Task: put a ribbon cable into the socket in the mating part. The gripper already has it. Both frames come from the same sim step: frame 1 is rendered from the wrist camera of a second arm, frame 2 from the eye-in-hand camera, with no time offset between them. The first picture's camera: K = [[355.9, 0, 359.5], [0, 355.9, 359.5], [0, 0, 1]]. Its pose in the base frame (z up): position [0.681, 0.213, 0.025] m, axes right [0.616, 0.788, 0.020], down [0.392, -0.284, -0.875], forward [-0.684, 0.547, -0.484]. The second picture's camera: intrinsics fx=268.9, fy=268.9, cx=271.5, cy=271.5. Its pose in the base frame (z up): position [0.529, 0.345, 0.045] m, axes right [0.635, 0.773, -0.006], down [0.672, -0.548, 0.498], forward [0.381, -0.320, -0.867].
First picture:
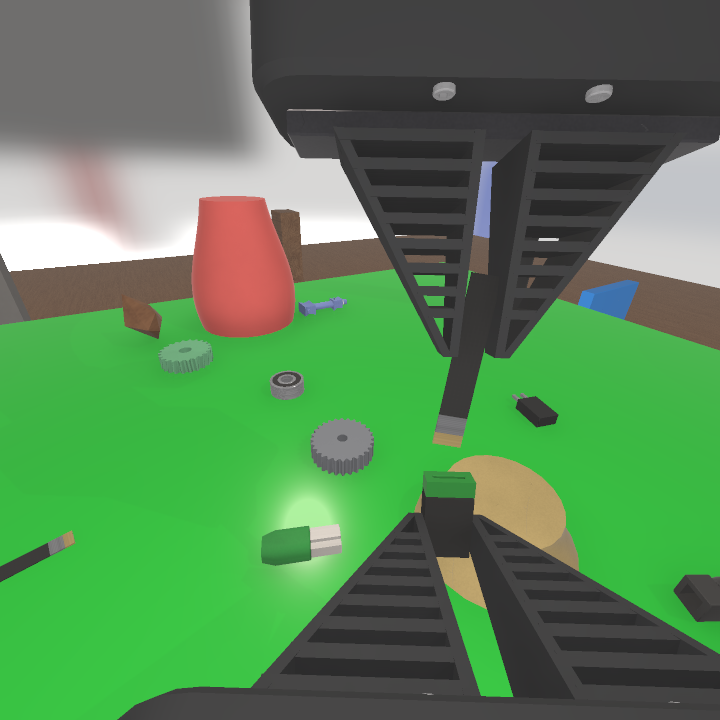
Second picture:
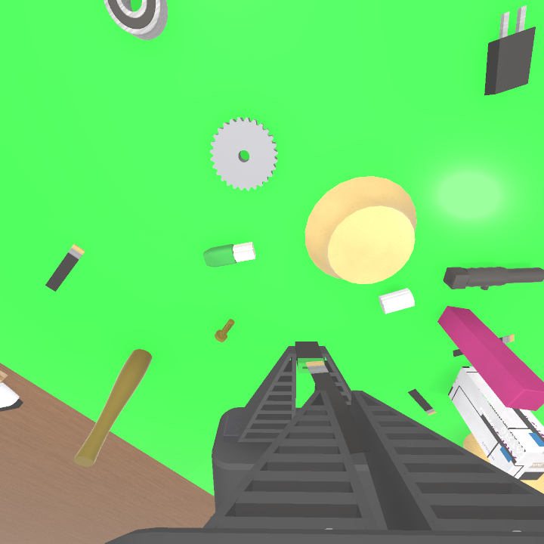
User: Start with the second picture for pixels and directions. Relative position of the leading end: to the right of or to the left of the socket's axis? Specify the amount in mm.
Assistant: Right, 2.3 mm

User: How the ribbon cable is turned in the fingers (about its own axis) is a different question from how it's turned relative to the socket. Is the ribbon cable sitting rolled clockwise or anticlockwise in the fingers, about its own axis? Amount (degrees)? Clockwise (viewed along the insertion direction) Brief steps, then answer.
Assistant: Across its leading end, its midline runs from [305, 362] to [322, 361]
Square in the fingers, that would run from [305, 362] to [322, 361]
So it's rolled about 0°
Final answer: 0 degrees

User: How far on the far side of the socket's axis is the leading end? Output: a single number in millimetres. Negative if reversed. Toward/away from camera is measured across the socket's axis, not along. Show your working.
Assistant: The second picture: leading end at [314, 362], socket at [311, 368]
The first picture: leading end at [446, 444], socket at [449, 476]
Let g be the gap along the axis, d the offset away from the second picture's camera, and s the offset to the right in the second picture
s ≈ 2.3 mm
In the second picture it looks -2.6 mm out along the axis: 0.54 g + 0.84 d - 0.01 s = -2.6
In the first picture it looks 9.7 mm out along the axis: 0.88 g - 0.42 d + 0.24 s = 9.7
Solving: g = 6.8 mm, d = -7.5 mm
Final answer: -7.5

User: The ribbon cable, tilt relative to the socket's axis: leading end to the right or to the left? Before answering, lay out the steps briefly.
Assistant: Leading end at [314, 362]
50 mm back along its center line: [354, 440]
If it were straight, that would be at [334, 439]
The difference has a component of 19.2 px to the right
At about 2.86 px/mm, that's 19.2 / 2.86 = 6.7 mm
Its back end leans asin(6.7 / 50) = 8° that way, so its leading end points to the left
Final answer: Left

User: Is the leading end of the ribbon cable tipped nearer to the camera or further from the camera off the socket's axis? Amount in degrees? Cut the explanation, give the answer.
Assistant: Nearer, 3 degrees
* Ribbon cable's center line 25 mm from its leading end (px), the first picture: [463, 371]
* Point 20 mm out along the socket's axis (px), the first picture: [454, 415]
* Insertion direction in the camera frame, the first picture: [-0.02, 0.98, 0.20]
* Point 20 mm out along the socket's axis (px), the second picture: [316, 391]
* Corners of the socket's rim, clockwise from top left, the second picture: [302, 366], [319, 367], [319, 369], [302, 369]
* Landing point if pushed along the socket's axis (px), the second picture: [312, 355]
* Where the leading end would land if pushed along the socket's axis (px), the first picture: [444, 464]

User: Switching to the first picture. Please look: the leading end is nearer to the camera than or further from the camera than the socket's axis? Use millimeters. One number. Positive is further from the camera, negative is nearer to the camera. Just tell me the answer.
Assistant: 7.7
